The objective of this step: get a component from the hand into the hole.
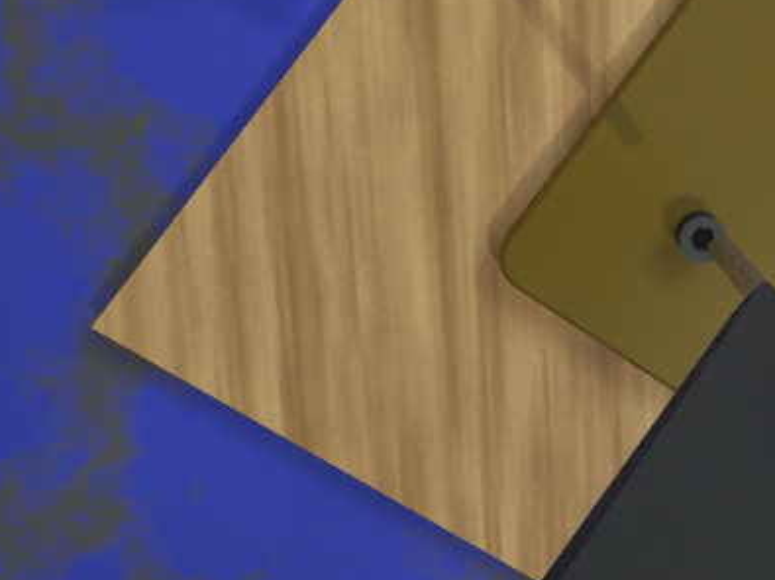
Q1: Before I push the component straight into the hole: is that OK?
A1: No. Shift the component 0.6 mm to the right and 2.8 mm toward the bottom of the picture. Then guide it straight in.

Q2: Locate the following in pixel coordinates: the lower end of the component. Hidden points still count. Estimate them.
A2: (718, 246)

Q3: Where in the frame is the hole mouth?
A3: (703, 239)

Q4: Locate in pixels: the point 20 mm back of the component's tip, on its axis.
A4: (746, 278)

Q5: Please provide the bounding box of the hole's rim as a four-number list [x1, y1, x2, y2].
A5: [692, 229, 714, 250]

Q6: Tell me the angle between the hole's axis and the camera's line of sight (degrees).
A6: 14.5 deg

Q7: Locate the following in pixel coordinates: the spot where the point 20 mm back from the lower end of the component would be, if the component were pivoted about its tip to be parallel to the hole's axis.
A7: (746, 279)

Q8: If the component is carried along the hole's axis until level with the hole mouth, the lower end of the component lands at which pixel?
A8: (699, 222)

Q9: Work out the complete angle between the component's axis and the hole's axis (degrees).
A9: 0.1 deg
